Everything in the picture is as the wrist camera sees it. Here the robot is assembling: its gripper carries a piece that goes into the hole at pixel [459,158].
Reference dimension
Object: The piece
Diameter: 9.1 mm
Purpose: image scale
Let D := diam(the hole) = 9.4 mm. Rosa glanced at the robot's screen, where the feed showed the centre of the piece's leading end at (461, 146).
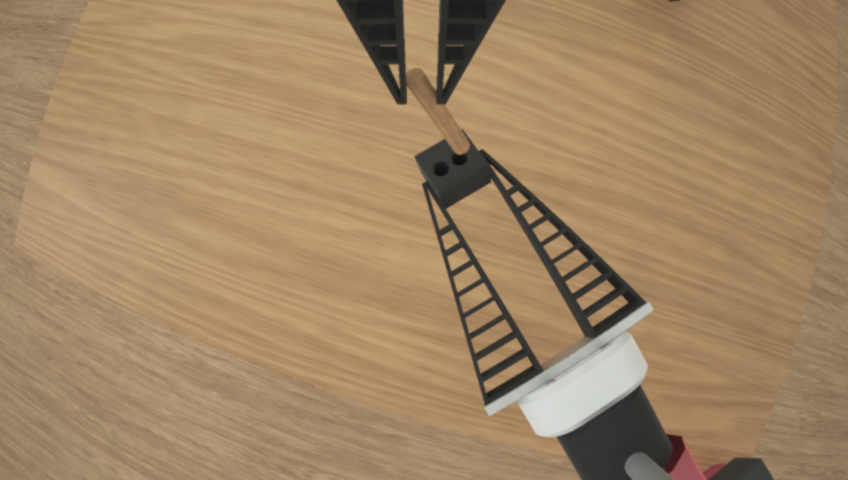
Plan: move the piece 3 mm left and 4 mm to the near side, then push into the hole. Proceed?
No. That move goes the wrong way. Tilt the piece's tail end 12 deg right and 4 deg to the near side, pivoting on its tip. Move the piece 3 mm left and 4 mm to the far side. Then slide it straight in.
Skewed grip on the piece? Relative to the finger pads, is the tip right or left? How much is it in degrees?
24 deg right
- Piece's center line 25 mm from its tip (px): (443, 120)
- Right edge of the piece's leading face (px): (469, 143)
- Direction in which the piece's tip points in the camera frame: [0.40, 0.34, 0.85]
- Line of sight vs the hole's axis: 30 deg
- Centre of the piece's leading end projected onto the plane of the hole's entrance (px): (465, 163)
